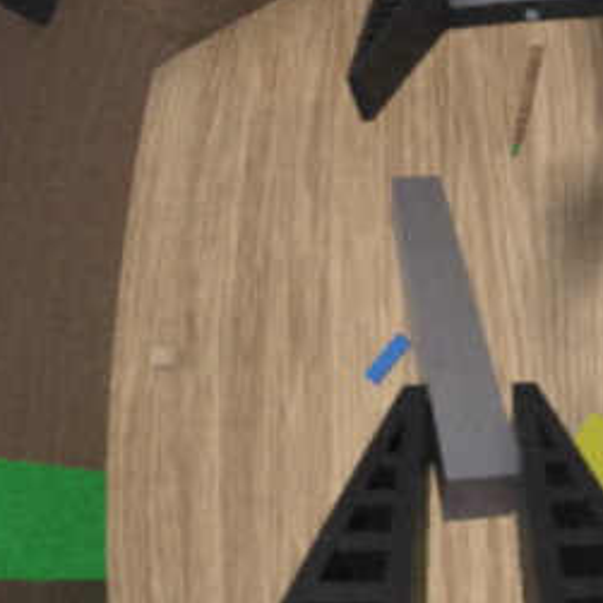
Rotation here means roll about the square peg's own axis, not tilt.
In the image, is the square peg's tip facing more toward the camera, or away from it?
away
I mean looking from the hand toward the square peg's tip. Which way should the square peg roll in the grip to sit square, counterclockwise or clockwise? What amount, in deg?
5.8 degrees counterclockwise
